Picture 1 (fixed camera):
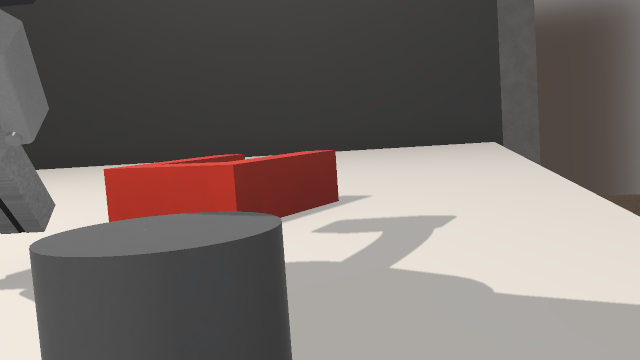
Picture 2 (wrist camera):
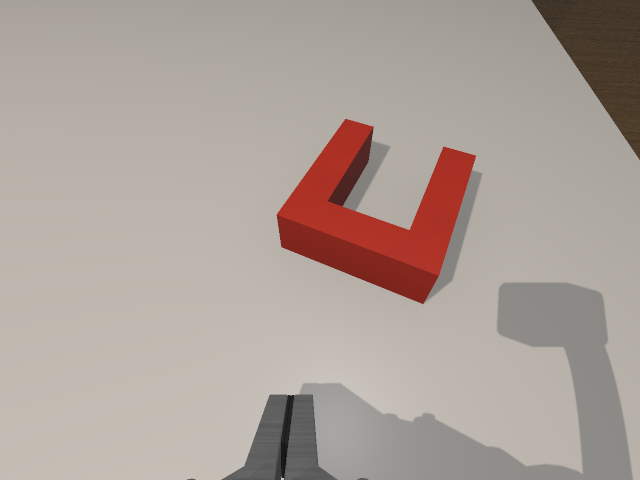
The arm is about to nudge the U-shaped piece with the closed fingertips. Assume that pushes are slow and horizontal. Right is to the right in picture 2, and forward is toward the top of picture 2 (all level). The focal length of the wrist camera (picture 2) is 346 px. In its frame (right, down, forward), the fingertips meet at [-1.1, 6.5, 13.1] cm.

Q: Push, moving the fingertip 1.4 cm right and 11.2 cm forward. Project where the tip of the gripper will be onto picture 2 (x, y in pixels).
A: [325, 195]

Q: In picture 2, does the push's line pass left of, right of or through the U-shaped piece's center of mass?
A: Left of it

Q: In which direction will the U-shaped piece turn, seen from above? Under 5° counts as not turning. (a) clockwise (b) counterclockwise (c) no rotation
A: a

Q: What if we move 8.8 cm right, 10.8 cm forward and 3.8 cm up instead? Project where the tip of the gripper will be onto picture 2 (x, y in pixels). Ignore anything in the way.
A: [483, 145]

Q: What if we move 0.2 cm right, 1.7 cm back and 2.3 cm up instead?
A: [291, 456]
